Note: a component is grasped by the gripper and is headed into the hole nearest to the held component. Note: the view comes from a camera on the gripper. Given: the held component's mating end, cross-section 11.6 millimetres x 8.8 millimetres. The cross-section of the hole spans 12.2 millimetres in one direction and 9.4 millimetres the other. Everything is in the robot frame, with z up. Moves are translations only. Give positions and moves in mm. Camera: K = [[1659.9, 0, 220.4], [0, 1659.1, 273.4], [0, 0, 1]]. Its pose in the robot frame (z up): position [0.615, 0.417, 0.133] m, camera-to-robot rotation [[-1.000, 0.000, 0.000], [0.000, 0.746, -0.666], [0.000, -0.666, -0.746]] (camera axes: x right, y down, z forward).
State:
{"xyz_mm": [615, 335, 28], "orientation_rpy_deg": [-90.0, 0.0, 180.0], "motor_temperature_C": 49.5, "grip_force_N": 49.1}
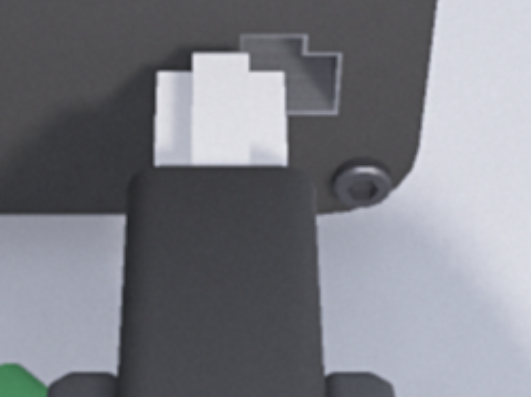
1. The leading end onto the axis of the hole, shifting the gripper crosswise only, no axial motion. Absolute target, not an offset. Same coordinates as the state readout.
[610, 335, 27]
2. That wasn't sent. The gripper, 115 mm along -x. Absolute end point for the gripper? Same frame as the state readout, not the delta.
[500, 335, 28]
